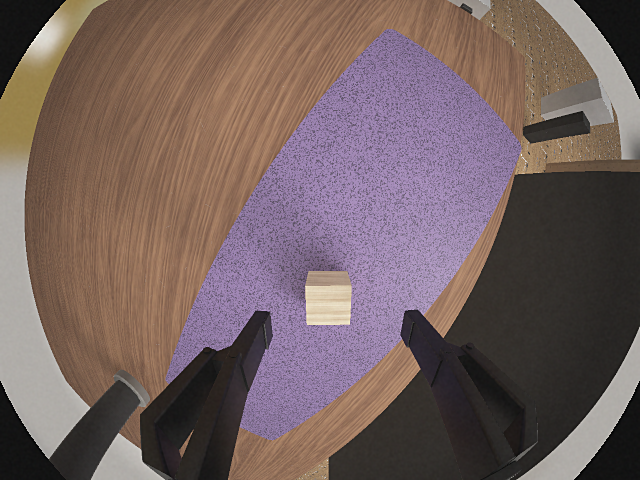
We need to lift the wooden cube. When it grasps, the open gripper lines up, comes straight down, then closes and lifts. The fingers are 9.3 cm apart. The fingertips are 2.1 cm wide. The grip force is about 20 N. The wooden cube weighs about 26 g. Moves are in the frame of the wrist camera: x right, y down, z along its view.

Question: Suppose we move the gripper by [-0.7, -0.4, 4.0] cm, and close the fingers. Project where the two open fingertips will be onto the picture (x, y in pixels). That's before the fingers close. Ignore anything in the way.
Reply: [273, 302] and [378, 302]

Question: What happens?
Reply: It's held firmly, and lifts cleanly.
